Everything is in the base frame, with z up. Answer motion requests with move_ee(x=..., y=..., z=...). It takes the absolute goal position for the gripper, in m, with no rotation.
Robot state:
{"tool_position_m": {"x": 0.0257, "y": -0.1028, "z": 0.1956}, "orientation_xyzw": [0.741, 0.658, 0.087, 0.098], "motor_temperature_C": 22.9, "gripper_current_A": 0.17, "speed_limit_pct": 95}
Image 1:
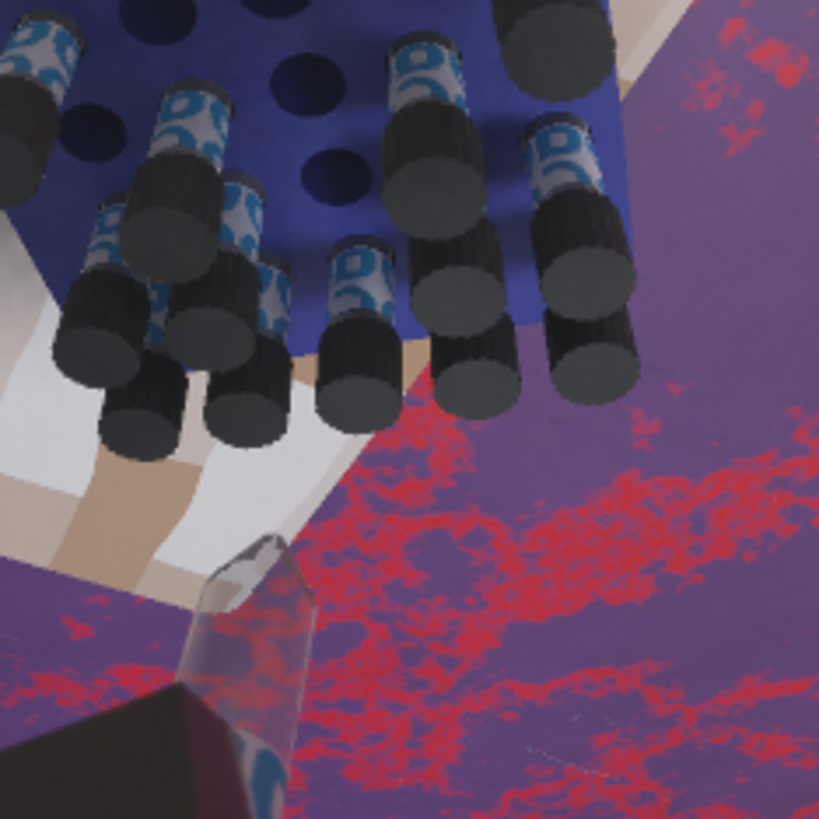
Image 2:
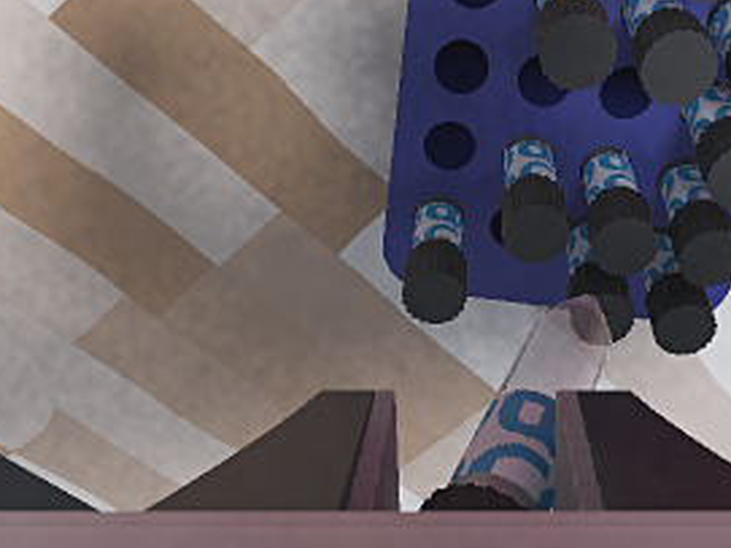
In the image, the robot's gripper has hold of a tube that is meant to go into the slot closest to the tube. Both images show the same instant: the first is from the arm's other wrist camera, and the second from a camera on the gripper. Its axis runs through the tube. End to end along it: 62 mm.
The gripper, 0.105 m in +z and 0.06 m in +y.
move_ee(x=0.0257, y=-0.0428, z=0.3006)
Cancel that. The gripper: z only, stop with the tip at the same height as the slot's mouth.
move_ee(x=0.0257, y=-0.1028, z=0.1118)
